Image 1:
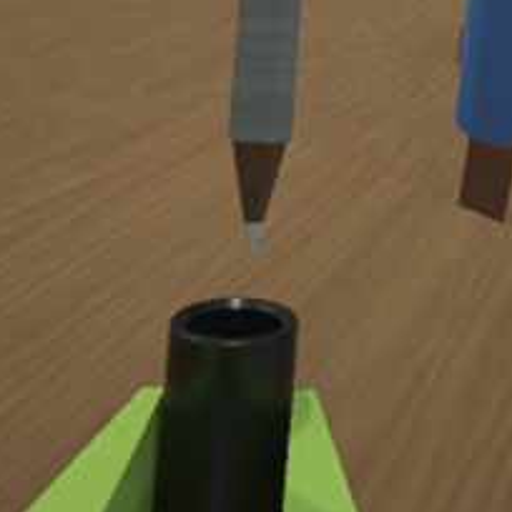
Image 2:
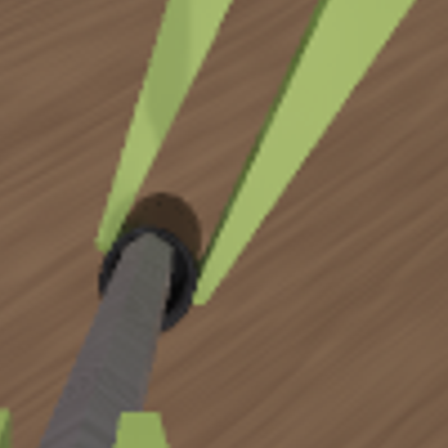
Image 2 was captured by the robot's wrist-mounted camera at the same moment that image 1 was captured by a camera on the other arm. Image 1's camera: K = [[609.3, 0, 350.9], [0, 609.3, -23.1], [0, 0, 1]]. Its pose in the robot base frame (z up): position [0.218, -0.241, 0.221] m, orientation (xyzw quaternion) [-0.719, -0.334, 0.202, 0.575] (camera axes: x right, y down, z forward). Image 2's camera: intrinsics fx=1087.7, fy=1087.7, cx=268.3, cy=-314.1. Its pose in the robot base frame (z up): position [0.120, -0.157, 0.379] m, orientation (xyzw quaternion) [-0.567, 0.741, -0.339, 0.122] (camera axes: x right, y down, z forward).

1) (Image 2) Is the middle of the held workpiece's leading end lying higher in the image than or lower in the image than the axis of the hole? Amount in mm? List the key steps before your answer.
Leading end at (153, 243), hole at (147, 281)
Gap along the axis ≈ 11.3 mm
Pushed straight in, it lands at (157, 231)
Its miss has a component of 49.2 px toward the top of the picture
Scale that way ≈ 5.81 px/mm
Offset = 49.2 / 5.81 = 8.5 mm
Final answer: Higher, 8.5 mm

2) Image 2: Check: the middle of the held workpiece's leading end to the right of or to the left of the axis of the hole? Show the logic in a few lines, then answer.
Leading end at (153, 243), hole at (147, 281)
Gap along the axis ≈ 11.3 mm
Pushed straight in, it lands at (157, 231)
Its miss has a component of 8.5 px right
Scale that way ≈ 5.25 px/mm
Offset = 8.5 / 5.25 = 1.6 mm
Final answer: Right
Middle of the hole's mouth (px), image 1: (235, 317)
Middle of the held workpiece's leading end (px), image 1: (251, 250)
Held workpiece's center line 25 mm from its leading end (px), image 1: (265, 66)
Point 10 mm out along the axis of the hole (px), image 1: (241, 244)
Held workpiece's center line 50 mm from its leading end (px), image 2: (130, 317)
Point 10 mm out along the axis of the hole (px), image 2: (143, 294)
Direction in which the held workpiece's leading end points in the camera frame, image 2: [-0.04, 0.29, 0.96]
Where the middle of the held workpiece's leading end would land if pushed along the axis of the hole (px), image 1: (244, 340)

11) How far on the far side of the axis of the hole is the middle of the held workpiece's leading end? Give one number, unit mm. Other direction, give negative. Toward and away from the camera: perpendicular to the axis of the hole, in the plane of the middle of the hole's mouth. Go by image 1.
-8.5

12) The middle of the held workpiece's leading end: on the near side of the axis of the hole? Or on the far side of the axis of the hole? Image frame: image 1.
Near side
